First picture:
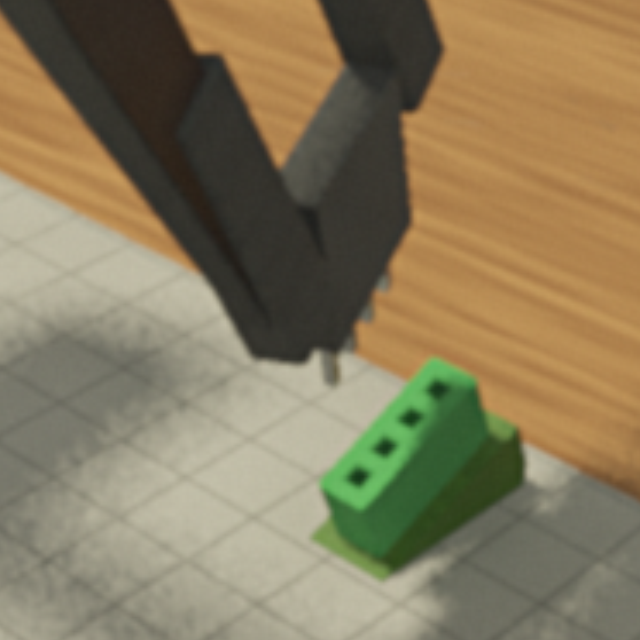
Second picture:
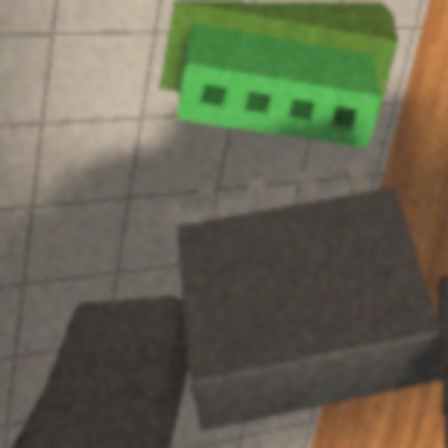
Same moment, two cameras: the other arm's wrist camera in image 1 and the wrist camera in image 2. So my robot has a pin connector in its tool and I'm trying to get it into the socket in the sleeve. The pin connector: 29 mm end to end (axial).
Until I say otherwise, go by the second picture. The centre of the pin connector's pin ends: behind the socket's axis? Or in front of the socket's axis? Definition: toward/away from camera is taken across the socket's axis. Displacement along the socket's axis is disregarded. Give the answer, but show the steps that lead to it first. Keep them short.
The second picture: tip at (281, 181), socket at (279, 107)
The first picture: tip at (359, 333), socket at (397, 431)
Let g be the gap along the axis, d the offset away from the second picture's camera, and s the offset to the right in the second picture
s ≈ 0.2 mm
In the second picture it looks 7.7 mm out along the axis: 0.5 g + 0.87 d = 7.7
In the first picture it looks 11.9 mm out along the axis: 0.62 g - 0.52 d + 0.58 s = 11.9
Solving: g = 17.8 mm, d = -1.4 mm
=> in front

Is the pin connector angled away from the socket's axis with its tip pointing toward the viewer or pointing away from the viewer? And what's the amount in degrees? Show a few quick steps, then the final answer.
Tip at (281, 181)
20 mm back along its center line: (307, 310)
If it were straight, that would be at (281, 302)
The difference has a component of 10.5 px away from the viewer
At about 8.74 px/mm, that's 10.5 / 8.74 = 1.2 mm
Its rear end leans asin(1.2 / 20) = 3° that way, so its tip points toward the viewer
=> 3° toward

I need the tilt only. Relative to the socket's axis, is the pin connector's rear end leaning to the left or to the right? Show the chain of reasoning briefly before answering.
Tip at (281, 181)
20 mm back along its center line: (307, 310)
If it were straight, that would be at (281, 302)
The difference has a component of 25.8 px to the right
At about 11.17 px/mm, that's 25.8 / 11.17 = 2.3 mm
Its rear end leans asin(2.3 / 20) = 7° that way, so its tip points to the left
=> right

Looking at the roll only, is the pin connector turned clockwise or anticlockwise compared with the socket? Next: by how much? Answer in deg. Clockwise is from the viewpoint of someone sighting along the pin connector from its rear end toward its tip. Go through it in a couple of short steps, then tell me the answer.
Across its tip, its midline runs from (199, 195) to (361, 167)
Matched to the socket, that would run from (199, 175) to (359, 187)
So it's rolled about 18° anticlockwise
=> 18° anticlockwise

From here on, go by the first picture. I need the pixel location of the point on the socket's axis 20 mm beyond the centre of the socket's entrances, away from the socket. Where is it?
(364, 325)

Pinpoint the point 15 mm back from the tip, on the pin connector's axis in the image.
(345, 235)

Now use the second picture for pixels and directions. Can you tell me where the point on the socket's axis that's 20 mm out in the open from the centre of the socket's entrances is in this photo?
(279, 203)

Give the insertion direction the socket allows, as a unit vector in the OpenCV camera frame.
[-0.14, -0.50, 0.86]

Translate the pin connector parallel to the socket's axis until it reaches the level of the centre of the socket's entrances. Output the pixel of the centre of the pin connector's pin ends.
(280, 97)

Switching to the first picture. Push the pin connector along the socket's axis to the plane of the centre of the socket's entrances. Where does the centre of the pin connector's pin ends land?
(389, 427)

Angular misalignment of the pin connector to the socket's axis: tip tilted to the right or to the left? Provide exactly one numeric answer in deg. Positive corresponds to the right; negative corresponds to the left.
-7

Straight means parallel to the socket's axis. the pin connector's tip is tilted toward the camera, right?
yes

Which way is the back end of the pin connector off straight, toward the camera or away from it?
Away from the camera, by 3°.
